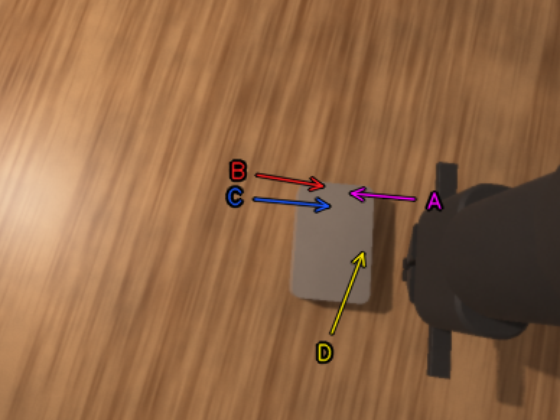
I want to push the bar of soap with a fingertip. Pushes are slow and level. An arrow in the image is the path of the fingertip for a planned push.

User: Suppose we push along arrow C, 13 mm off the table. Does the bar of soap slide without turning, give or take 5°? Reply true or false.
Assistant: false
